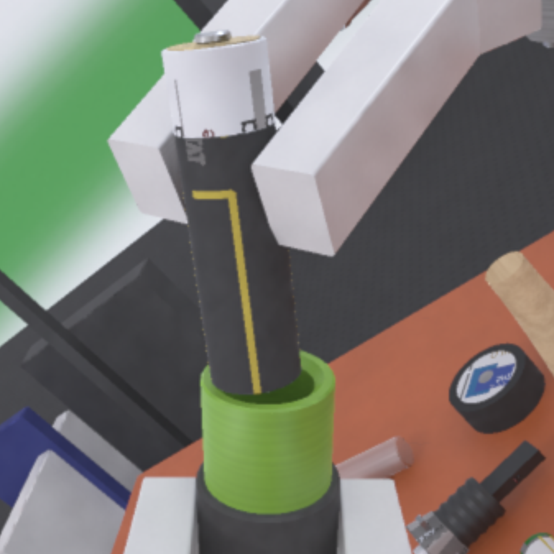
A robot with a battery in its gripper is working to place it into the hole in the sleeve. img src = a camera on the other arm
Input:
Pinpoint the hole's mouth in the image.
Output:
(267, 375)
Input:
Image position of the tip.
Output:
(256, 375)
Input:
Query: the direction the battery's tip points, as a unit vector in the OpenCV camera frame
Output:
[0.12, 0.92, 0.38]
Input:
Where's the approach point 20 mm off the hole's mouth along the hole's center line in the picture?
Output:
(267, 259)
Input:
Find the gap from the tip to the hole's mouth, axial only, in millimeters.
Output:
2 mm
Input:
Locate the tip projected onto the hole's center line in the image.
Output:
(267, 367)
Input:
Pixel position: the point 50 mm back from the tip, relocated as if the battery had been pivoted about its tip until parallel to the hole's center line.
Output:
(254, 42)
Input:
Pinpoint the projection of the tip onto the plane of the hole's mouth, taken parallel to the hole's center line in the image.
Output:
(256, 384)
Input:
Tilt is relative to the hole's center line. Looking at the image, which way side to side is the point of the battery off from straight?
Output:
Right
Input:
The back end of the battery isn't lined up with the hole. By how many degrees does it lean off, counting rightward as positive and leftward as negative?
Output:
-6°
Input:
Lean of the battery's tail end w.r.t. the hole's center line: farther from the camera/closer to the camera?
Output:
farther
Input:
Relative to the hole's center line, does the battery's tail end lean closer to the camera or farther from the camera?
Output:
farther
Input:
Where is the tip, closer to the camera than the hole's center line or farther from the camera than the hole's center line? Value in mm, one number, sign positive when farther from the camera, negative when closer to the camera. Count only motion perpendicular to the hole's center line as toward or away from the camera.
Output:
-3
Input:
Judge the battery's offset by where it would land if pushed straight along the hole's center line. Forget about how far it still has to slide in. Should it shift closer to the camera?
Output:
No
